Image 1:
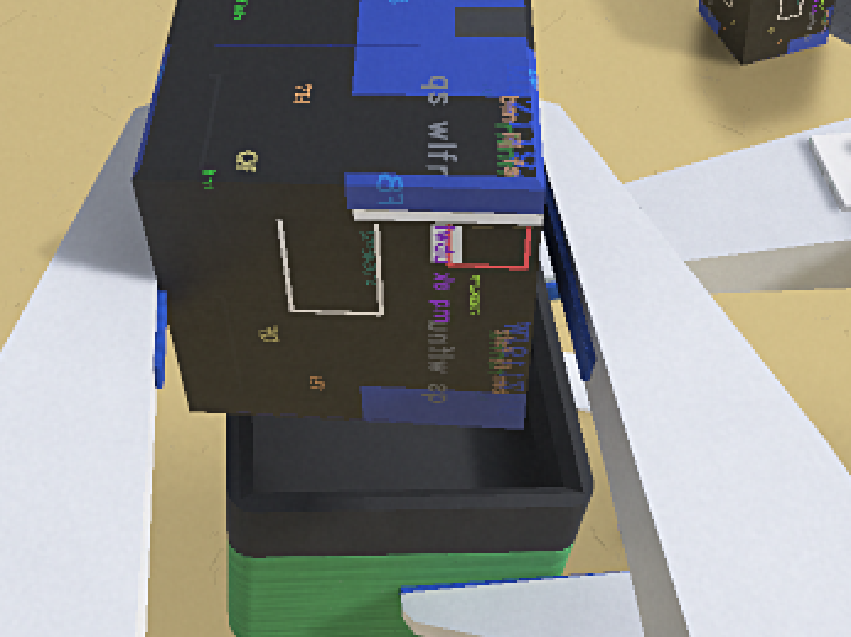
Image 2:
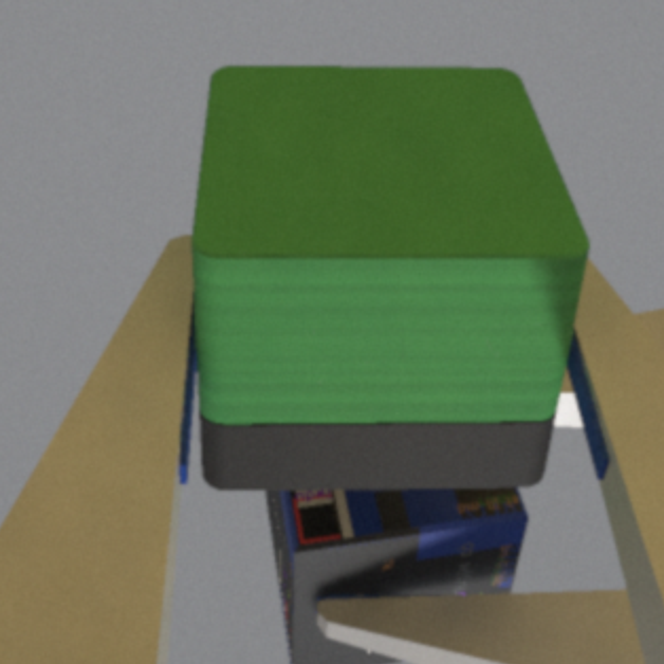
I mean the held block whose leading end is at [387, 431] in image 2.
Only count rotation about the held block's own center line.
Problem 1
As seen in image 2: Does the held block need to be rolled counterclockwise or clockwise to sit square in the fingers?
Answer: Clockwise
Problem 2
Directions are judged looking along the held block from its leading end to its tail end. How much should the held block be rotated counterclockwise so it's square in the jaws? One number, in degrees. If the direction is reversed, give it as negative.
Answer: -8
